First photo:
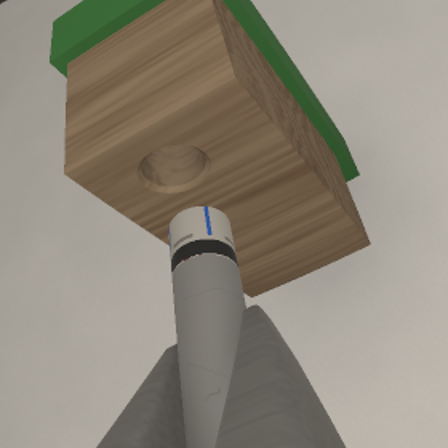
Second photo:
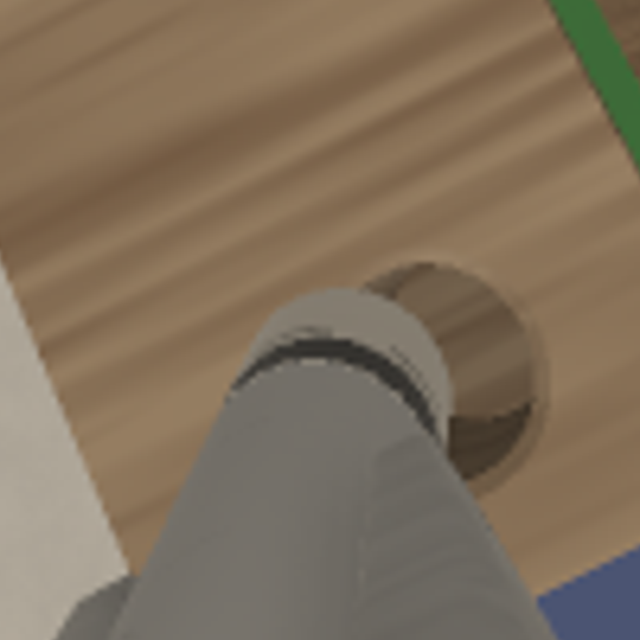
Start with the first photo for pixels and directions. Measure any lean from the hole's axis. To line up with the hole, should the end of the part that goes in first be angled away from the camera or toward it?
toward
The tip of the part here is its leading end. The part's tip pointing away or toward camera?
away
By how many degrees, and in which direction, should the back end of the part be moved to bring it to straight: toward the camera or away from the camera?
13°, away from the camera
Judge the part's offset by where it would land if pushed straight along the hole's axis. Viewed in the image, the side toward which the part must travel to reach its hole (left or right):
Left
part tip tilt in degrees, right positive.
2
